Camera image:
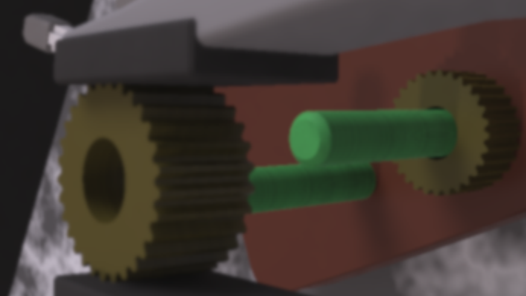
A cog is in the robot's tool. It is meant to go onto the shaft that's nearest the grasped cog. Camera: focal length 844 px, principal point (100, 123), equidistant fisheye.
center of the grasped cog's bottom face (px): (193, 177)
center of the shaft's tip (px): (304, 139)
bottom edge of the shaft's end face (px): (305, 159)
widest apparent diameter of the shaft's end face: 40 px
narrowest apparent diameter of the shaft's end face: 29 px
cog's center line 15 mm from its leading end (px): (107, 180)
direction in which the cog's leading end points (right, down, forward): [0.87, 0.00, 0.49]
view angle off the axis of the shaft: 42°
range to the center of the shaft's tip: 16.1 cm

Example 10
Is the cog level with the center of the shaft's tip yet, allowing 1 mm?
no
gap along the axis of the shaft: 37 mm
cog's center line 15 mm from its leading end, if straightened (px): (111, 183)
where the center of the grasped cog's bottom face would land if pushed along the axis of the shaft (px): (351, 164)

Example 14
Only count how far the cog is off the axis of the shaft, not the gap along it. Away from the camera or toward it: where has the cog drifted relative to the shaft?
Toward it

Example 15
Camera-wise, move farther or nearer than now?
Farther

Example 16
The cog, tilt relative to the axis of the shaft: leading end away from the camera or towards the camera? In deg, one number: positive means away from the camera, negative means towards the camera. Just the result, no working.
-4

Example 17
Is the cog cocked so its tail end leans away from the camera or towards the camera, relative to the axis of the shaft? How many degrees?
away, 4°

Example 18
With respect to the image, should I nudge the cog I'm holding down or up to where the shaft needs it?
up

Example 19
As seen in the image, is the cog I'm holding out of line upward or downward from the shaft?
downward
